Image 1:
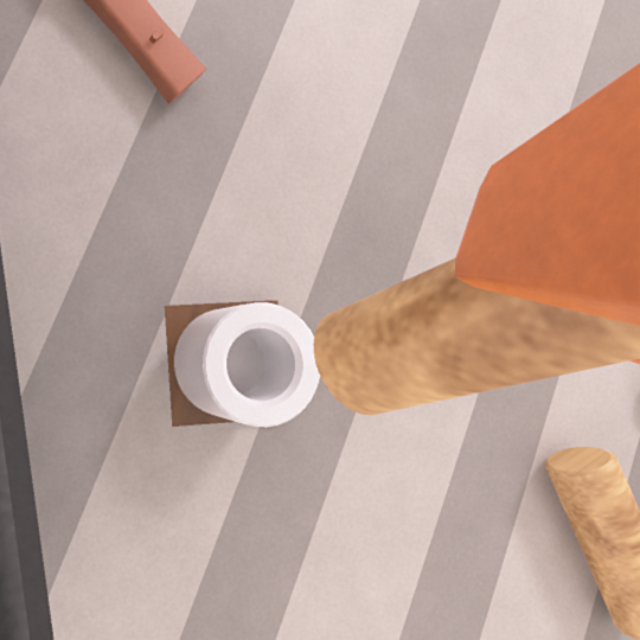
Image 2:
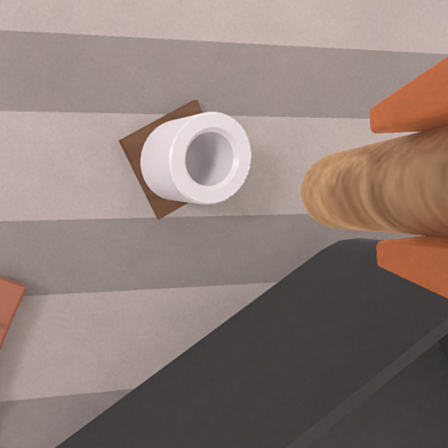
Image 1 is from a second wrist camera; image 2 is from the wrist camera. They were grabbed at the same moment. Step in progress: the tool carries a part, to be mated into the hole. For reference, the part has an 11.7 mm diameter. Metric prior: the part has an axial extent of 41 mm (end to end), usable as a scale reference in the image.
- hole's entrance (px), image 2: (212, 159)
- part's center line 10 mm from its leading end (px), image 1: (438, 335)
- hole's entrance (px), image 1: (263, 364)

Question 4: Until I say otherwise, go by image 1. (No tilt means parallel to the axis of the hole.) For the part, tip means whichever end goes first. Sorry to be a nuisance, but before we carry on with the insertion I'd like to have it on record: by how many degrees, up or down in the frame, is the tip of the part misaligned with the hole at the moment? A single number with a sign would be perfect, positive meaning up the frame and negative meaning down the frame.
-17°

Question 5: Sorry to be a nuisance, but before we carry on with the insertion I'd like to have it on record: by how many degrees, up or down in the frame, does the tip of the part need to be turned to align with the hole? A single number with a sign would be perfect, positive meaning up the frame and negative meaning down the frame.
+17°
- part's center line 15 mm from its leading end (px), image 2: (410, 184)
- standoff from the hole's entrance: 31 mm
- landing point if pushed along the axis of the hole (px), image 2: (216, 184)
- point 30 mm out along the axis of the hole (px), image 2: (328, 153)
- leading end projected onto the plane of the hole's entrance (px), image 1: (230, 358)

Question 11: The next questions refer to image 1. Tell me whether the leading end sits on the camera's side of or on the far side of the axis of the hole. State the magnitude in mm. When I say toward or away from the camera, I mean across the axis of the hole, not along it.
6 mm to the camera's side

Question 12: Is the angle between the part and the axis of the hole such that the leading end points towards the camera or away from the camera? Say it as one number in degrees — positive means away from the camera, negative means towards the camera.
-13

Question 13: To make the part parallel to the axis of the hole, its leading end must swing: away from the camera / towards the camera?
away
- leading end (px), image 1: (351, 363)
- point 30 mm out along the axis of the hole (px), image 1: (393, 372)
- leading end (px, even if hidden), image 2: (339, 190)
